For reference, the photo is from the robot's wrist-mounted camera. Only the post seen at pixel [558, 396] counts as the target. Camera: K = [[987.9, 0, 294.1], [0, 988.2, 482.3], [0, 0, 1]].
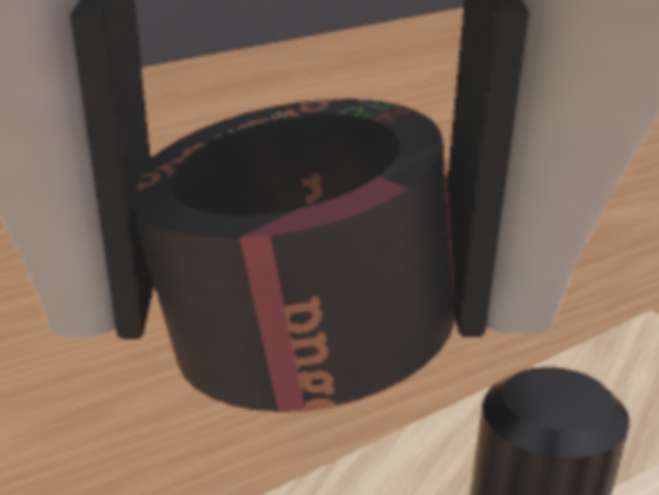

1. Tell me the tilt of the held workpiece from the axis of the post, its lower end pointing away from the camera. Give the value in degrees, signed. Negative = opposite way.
2
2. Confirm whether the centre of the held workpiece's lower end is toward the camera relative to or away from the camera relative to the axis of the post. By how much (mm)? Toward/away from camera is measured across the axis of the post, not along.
Away, 4.8 mm
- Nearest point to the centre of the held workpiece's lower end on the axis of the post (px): (562,376)
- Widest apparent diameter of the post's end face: 114 px
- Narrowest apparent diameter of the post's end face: 62 px
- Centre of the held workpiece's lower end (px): (313,328)
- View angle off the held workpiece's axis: 59°
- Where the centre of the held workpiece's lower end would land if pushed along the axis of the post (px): (313,348)
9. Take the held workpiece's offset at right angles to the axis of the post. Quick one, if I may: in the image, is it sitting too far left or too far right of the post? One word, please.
left
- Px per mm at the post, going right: 11.2
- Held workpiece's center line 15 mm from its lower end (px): (287,182)
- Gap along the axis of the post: 2.3 mm
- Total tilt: 9°
